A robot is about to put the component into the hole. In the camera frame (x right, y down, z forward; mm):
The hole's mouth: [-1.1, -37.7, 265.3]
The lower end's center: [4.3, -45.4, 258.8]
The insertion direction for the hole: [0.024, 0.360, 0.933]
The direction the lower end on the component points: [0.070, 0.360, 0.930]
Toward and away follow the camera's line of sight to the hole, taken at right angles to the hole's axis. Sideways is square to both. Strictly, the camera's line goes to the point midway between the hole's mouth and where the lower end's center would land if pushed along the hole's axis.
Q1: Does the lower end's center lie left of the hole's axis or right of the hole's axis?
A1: Right
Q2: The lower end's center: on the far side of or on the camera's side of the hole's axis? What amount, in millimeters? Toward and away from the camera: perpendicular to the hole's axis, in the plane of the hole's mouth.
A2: Far side, 4.7 mm
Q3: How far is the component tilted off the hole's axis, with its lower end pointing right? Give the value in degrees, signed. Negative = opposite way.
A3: 3
